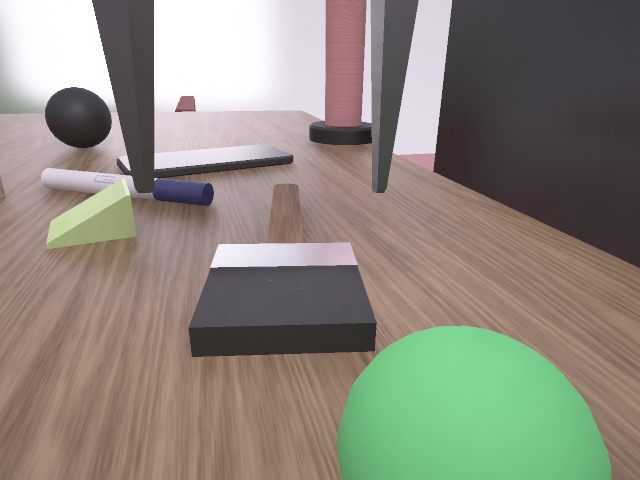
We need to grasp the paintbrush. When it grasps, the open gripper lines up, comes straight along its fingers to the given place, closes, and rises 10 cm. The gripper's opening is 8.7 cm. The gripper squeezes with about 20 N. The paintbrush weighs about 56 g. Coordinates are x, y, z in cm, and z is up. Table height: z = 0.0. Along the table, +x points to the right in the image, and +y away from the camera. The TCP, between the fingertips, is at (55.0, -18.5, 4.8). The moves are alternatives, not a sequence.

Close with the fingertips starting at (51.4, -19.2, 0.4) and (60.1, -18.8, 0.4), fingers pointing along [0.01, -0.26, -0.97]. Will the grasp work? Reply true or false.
true

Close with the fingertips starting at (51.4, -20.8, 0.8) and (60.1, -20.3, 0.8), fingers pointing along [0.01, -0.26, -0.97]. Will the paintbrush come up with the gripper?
Yes.

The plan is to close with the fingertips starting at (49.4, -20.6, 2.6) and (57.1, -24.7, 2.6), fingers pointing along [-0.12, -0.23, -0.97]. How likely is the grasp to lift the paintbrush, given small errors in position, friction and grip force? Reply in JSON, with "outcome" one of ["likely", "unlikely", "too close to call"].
{"outcome": "unlikely"}

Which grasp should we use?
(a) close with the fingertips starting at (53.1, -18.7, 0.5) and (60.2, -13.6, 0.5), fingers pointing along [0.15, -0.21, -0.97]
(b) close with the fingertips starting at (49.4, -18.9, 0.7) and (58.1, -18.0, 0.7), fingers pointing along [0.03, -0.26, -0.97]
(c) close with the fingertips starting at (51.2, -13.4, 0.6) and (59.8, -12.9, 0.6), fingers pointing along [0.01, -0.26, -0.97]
(c)

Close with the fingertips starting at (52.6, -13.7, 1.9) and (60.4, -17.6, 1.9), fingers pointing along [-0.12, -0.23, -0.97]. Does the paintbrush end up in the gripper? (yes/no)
no

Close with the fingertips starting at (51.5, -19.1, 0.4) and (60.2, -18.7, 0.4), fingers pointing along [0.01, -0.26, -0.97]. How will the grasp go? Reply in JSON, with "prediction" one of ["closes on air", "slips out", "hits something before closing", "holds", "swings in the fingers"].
{"prediction": "holds"}

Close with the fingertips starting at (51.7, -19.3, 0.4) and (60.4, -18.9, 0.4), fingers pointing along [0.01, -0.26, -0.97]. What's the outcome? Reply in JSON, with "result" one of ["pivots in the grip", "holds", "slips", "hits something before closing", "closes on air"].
{"result": "holds"}
